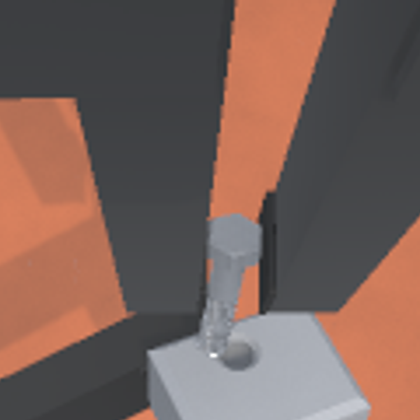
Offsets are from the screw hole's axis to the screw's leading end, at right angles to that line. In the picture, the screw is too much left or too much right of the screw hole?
Too much left
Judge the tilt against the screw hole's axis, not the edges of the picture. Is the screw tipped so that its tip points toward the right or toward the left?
Its tip points toward the left.
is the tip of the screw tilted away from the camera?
no
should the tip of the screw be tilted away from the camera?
yes
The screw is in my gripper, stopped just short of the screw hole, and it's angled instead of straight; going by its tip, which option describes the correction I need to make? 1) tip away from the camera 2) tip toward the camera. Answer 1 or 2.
1
